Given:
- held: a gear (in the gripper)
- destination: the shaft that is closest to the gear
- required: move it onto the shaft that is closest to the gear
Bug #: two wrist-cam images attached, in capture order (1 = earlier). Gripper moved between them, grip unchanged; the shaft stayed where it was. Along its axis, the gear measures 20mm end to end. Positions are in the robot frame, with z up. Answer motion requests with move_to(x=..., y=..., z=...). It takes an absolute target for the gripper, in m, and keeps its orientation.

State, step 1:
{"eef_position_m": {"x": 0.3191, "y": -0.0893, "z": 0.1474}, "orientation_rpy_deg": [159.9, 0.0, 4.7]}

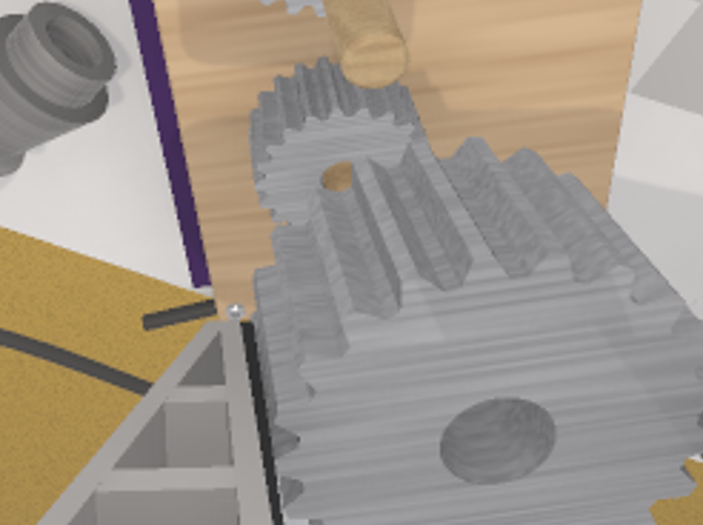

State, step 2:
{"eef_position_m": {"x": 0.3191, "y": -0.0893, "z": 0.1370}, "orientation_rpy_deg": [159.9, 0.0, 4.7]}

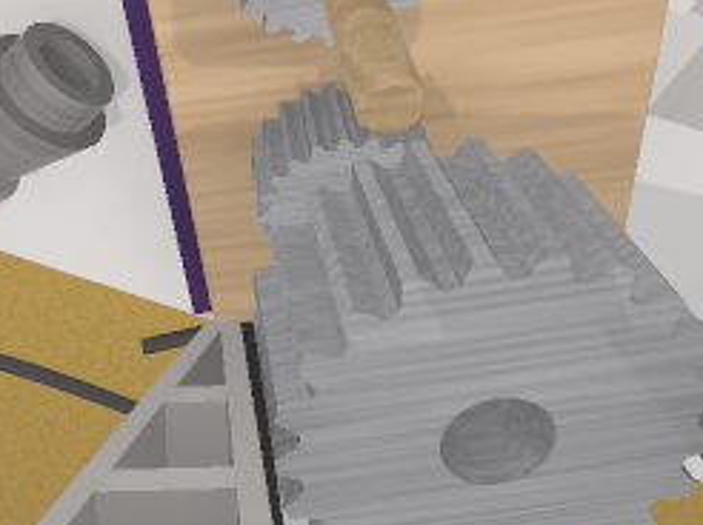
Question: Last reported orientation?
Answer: [159.9, 0.0, 4.7]
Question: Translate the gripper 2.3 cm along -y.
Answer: move_to(x=0.3191, y=-0.1123, z=0.1370)
